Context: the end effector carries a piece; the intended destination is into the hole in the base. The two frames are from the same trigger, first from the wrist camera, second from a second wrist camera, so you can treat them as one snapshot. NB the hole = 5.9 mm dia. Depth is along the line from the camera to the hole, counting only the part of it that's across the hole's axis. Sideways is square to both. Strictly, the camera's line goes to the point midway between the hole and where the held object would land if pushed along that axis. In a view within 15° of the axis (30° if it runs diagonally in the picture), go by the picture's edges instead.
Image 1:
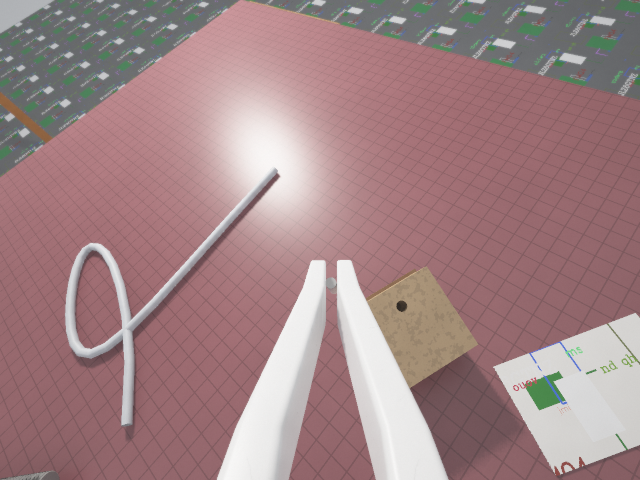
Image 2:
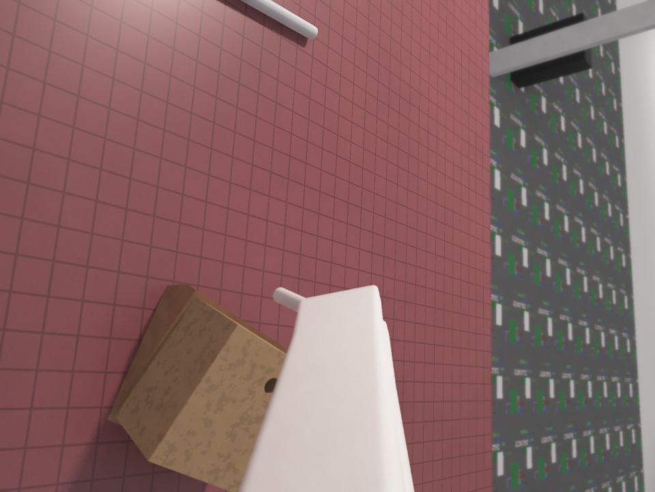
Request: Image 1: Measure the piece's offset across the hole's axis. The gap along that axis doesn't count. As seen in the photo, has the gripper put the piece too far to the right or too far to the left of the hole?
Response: It has put it too far to the left.

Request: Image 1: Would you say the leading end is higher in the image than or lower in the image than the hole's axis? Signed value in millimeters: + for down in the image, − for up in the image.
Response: -8

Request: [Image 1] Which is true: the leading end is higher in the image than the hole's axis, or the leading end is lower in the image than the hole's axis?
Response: higher

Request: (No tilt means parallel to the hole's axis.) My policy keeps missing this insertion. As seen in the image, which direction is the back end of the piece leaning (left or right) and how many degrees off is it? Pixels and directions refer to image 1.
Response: Left, 3 degrees
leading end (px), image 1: (334, 289)
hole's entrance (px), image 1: (401, 306)
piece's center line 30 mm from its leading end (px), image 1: (331, 284)
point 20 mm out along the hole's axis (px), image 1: (409, 305)
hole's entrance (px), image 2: (271, 386)
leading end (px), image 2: (279, 294)
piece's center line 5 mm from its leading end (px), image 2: (288, 299)
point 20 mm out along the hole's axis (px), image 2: (306, 412)
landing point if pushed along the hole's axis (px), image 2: (259, 284)
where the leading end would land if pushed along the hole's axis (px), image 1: (333, 291)

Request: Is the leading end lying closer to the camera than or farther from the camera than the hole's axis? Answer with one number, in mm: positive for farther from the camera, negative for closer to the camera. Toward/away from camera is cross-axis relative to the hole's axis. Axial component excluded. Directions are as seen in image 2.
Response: -27
